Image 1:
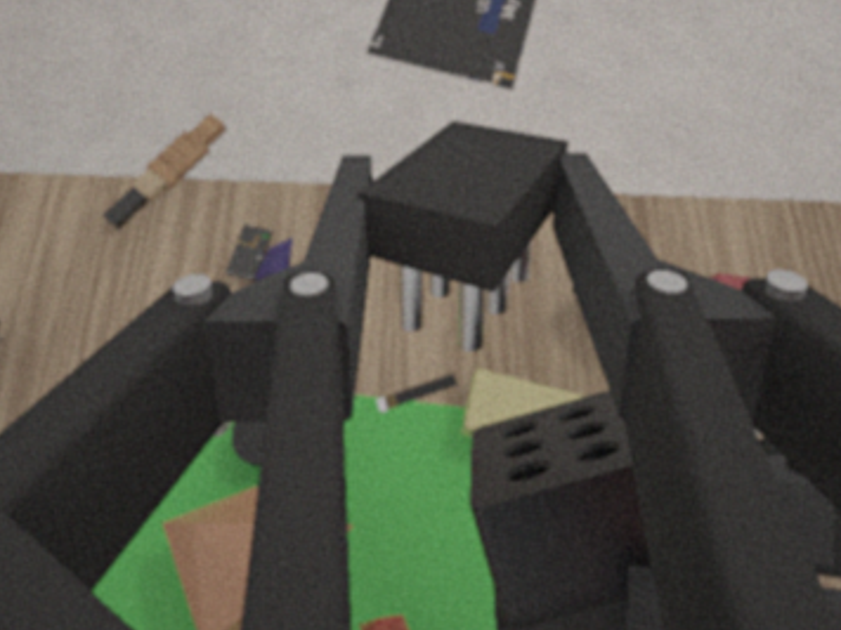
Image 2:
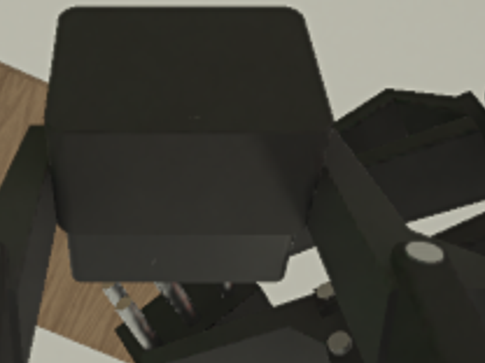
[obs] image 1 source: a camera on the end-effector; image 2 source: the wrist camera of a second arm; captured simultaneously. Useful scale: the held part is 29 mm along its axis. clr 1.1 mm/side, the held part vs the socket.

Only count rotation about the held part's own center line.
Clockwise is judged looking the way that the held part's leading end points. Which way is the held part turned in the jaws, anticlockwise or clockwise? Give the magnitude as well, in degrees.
clockwise, 28 degrees

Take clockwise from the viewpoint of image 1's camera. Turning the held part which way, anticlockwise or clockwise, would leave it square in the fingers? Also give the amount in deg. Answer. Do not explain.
anticlockwise, 28 degrees
